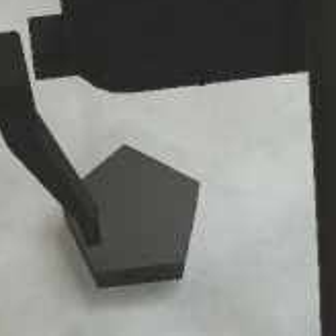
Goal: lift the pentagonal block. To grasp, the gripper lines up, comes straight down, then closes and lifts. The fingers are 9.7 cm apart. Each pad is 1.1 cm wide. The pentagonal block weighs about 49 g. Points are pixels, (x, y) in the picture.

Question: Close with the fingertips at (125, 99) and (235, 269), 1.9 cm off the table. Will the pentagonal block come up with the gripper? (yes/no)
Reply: no
